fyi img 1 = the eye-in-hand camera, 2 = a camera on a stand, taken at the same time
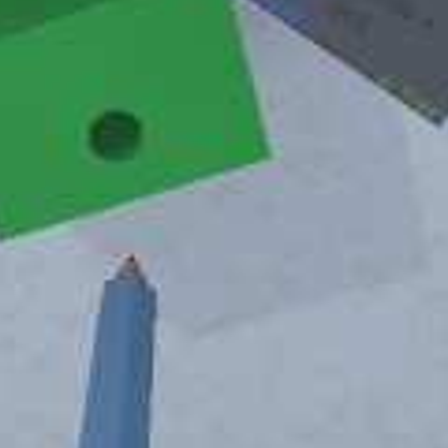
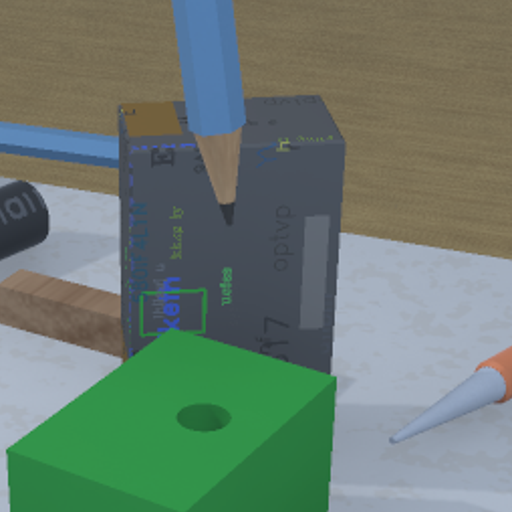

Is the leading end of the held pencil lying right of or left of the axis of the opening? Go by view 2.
Right
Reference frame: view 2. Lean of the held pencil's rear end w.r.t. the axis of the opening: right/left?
Left
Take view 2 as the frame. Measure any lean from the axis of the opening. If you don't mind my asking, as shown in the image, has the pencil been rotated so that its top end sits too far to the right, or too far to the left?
Its top end sits 8° too far to the left.
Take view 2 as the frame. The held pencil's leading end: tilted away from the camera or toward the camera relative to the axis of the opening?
Toward
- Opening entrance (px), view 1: [115, 136]
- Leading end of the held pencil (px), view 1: [132, 258]
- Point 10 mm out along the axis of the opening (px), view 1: [117, 160]
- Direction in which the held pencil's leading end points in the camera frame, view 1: [0.07, -0.54, 0.84]
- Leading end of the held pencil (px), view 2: [229, 224]
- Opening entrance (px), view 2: [203, 417]
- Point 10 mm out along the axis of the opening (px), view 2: [204, 369]
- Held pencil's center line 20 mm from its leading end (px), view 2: [215, 109]
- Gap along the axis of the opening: 39 mm
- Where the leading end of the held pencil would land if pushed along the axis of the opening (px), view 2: [224, 422]
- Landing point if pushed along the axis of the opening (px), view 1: [125, 155]
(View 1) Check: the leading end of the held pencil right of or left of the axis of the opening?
Right
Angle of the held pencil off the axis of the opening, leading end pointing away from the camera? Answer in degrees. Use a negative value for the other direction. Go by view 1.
8
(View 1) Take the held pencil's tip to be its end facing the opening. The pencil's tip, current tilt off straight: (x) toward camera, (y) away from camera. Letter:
y
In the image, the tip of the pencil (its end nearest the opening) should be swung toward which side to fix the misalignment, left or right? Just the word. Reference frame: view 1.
left
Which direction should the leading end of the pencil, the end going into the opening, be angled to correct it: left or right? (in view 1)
left
